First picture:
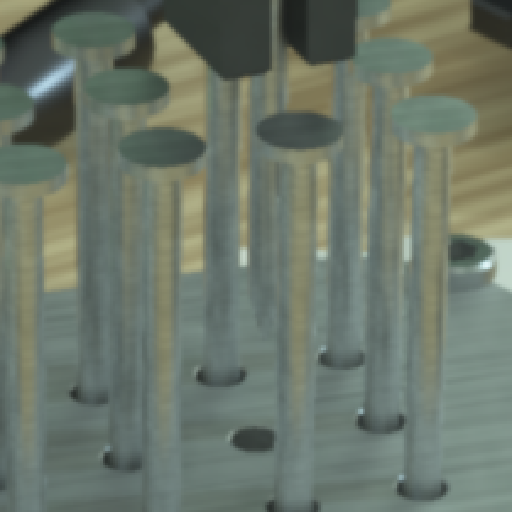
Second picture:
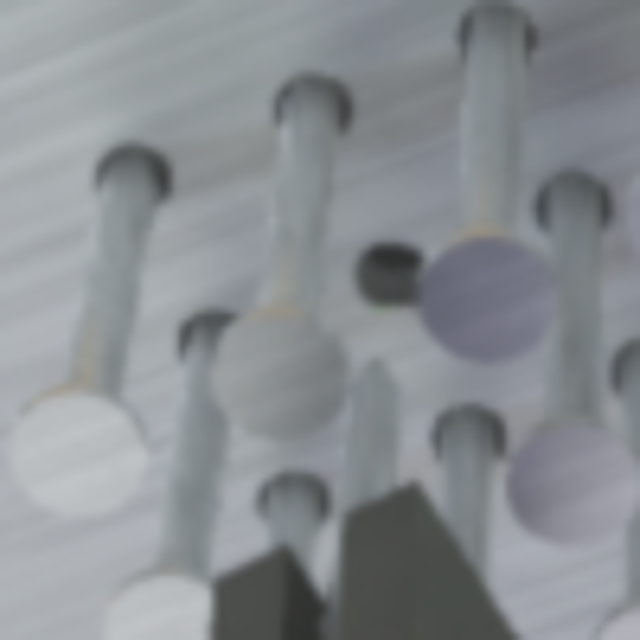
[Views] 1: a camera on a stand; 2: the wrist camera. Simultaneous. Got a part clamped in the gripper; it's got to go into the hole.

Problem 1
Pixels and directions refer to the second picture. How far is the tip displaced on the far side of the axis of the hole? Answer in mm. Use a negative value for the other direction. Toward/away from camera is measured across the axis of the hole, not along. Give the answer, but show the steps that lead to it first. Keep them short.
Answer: The second picture: tip at (377, 360), hole at (392, 277)
The first picture: tip at (264, 338), hole at (255, 438)
Let g be the gap along the axis, d the offset away from the second picture's camera, and s the offset to the right in the second picture
s ≈ -0.4 mm
In the second picture it looks 3.7 mm out along the axis: 0.42 g + 0.91 d = 3.7
In the first picture it looks 6.6 mm out along the axis: 0.86 g + 0.51 d + 0.1 s = 6.6
Solving: g = 7.3 mm, d = 0.7 mm
Answer: 0.7
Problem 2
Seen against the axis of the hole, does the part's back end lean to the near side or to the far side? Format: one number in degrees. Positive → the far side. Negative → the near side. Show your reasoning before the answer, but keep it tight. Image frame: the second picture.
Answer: If it were straight, the part would be seen about 26° from end-on
It's seen about 26° from end-on
Its back end leans 26 - 26 = 0°
Answer: 0
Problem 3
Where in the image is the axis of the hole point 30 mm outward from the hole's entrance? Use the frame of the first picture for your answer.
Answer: (260, 36)
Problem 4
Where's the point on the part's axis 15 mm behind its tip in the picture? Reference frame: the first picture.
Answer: (267, 138)
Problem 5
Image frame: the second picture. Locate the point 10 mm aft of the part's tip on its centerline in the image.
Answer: (368, 463)
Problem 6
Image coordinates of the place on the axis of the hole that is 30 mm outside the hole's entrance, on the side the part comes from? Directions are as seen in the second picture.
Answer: (368, 591)
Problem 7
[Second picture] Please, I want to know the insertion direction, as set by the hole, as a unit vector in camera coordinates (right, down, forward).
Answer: [0.02, -0.49, 0.87]
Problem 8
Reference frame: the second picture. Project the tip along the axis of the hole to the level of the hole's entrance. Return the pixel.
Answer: (382, 291)
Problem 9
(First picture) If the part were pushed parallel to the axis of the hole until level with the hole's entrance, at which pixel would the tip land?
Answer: (263, 433)
